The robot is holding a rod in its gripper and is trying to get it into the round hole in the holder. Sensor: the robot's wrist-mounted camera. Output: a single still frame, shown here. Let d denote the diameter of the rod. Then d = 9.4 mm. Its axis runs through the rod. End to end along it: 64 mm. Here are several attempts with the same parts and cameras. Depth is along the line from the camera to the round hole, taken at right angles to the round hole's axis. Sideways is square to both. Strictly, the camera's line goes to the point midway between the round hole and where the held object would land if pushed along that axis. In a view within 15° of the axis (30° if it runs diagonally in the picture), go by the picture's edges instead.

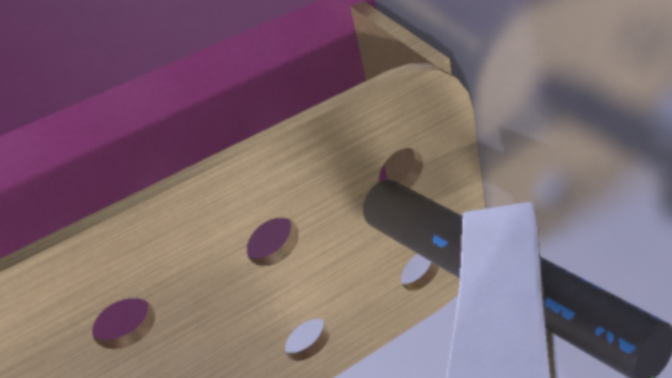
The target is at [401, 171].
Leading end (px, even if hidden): [383, 203]
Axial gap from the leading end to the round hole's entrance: 0.9 mm

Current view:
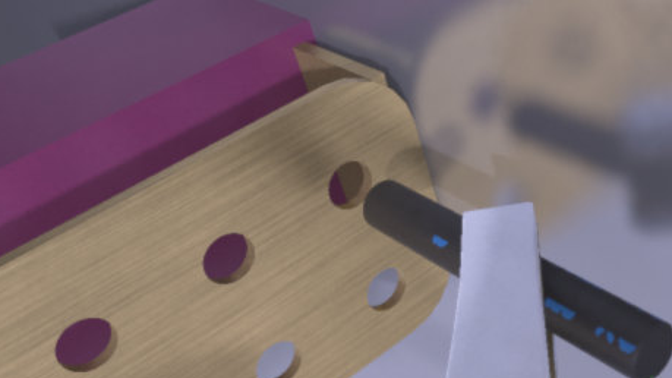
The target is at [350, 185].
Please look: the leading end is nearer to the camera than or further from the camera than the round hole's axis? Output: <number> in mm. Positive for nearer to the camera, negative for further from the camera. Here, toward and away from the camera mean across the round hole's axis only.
0.0
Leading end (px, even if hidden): [383, 203]
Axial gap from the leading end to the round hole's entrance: 10.6 mm

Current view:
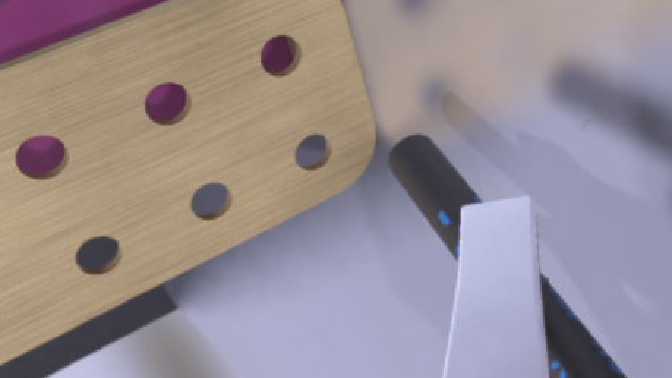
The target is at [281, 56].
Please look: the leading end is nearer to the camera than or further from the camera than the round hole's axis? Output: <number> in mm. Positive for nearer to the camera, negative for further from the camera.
1.2
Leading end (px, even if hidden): [411, 155]
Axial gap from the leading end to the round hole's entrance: 56.5 mm

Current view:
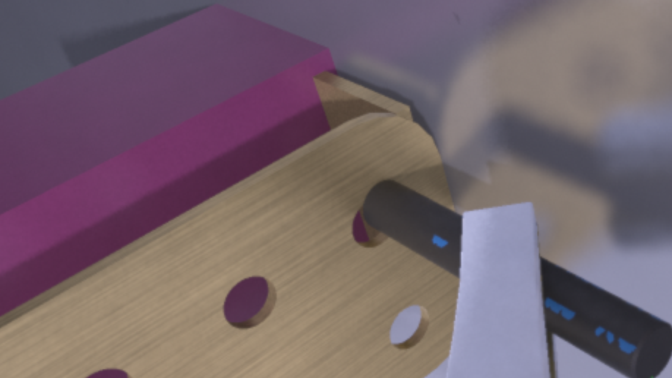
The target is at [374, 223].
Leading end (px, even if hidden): [383, 203]
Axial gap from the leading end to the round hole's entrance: 0.2 mm

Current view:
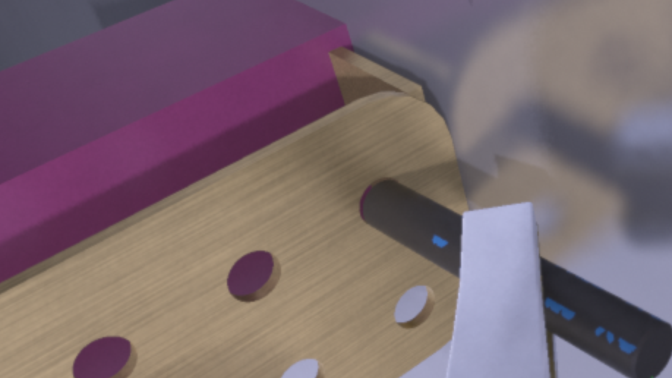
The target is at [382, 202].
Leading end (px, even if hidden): [383, 203]
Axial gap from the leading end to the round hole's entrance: 0.4 mm

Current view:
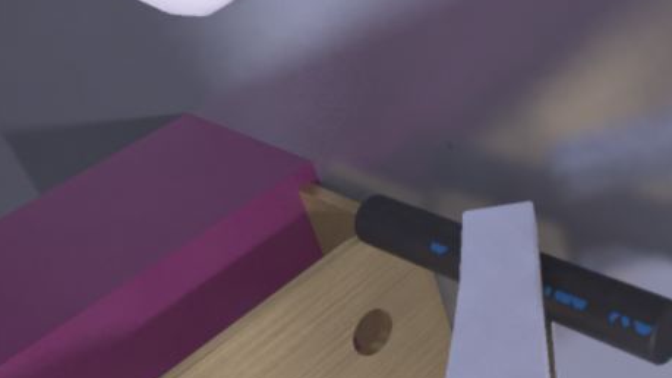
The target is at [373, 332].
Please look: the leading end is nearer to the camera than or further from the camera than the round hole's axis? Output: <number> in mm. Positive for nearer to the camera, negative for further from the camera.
13.5
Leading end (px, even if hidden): [373, 218]
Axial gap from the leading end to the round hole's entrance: 0.3 mm

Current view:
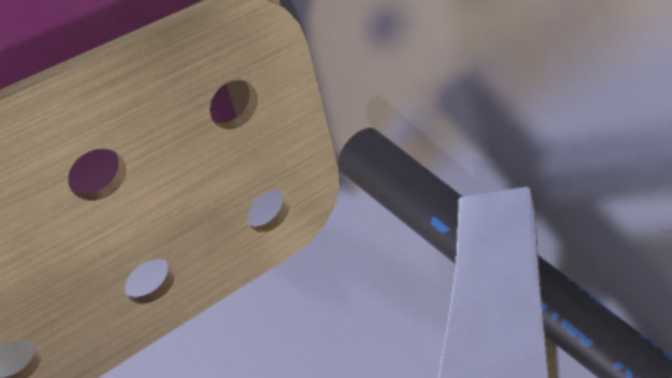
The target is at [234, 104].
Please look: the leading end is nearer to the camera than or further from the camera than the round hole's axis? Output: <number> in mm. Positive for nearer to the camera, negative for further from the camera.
-2.2
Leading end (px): [356, 149]
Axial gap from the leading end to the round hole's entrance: 28.2 mm

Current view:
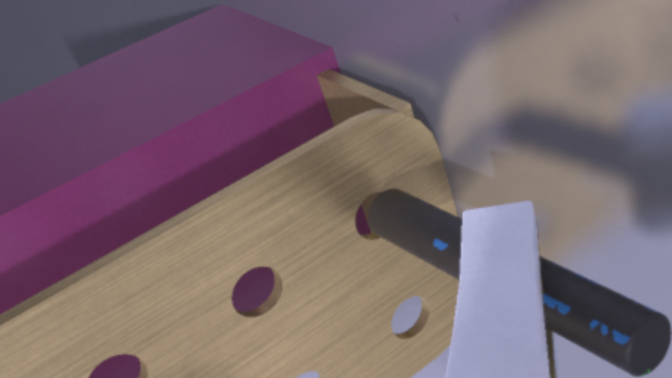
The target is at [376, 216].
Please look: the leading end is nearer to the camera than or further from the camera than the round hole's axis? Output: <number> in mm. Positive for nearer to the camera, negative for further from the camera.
2.2
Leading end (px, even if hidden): [388, 212]
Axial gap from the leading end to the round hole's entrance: 4.9 mm
